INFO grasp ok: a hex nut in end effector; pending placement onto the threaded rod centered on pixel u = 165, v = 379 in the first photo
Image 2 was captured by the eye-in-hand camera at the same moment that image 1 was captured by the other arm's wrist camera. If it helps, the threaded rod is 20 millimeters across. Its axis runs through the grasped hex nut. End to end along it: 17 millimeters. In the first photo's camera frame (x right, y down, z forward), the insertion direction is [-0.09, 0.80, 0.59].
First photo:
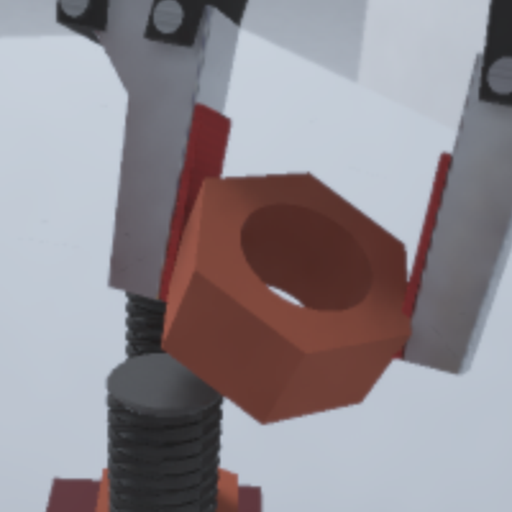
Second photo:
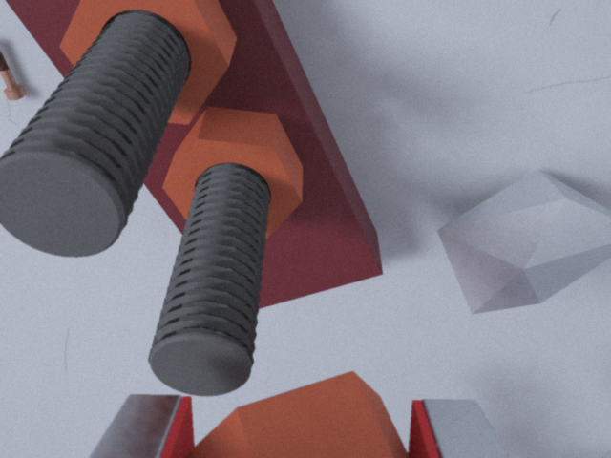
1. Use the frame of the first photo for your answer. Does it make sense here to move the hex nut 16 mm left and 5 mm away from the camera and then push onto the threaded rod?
Not yet. Swing the hex nut's rear end 16° left and 20° away from the camera, pivoting on its leading end. Then make that move, and slide it straight on.
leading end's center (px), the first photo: x=266, y=332
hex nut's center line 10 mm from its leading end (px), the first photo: x=289, y=289
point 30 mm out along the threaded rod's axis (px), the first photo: x=169, y=203
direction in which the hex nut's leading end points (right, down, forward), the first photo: [-0.36, 0.52, 0.78]
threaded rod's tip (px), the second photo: x=200, y=369
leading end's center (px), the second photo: x=283, y=427
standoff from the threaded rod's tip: 12 mm
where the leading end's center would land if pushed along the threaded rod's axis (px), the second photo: x=286, y=365
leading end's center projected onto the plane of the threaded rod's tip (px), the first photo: x=260, y=399
